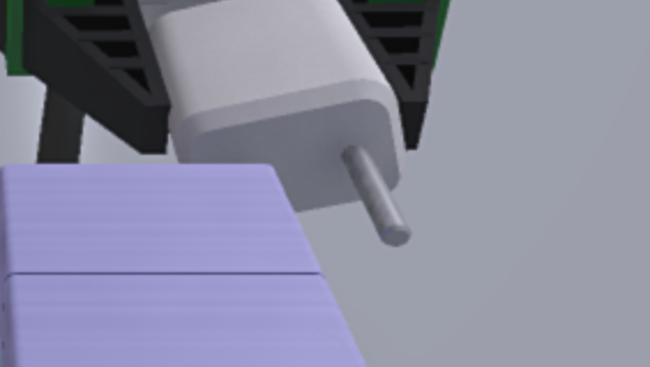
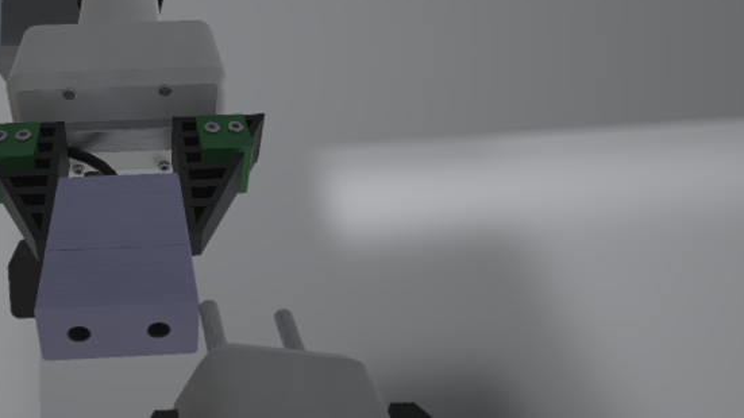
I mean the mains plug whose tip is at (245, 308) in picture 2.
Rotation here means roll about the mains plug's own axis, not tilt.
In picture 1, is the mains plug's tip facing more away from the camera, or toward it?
toward
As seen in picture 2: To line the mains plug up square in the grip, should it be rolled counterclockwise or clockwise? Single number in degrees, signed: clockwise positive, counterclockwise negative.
-19
